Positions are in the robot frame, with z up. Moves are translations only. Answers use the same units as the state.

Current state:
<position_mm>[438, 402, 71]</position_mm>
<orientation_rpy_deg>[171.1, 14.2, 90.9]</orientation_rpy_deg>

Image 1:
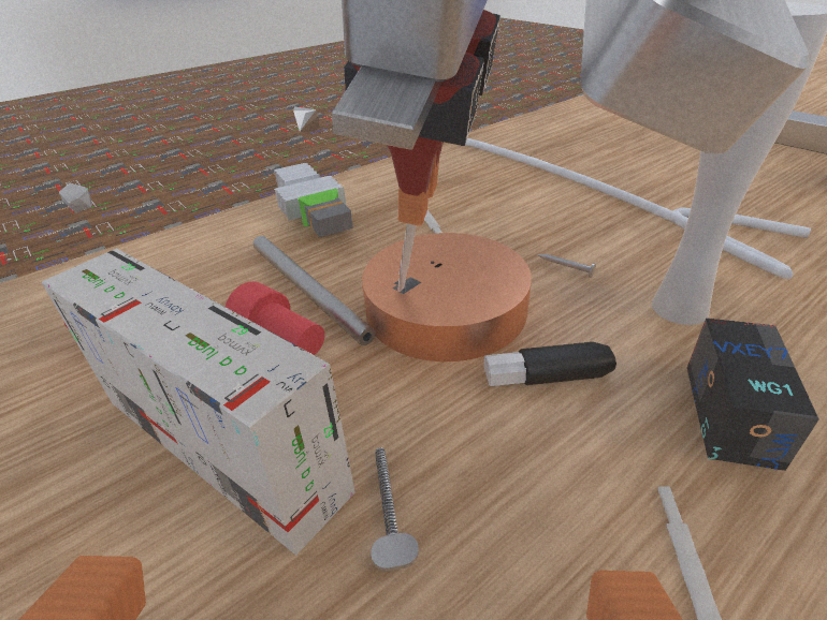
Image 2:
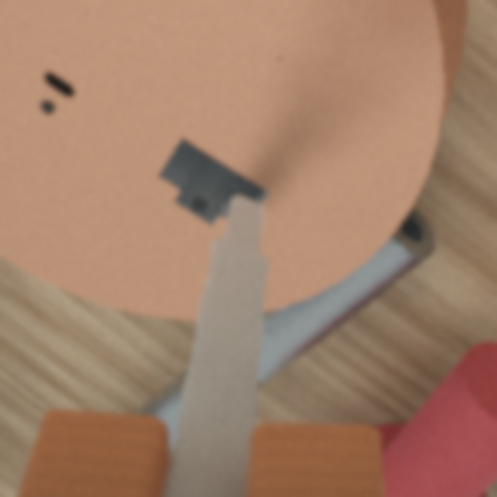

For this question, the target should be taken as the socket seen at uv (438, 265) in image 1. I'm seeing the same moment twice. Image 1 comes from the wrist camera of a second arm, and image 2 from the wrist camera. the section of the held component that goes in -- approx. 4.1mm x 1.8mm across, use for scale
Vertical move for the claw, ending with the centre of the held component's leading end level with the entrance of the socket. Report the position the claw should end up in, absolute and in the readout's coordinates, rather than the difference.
[438, 402, 70]
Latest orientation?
[171.1, 14.2, 90.9]
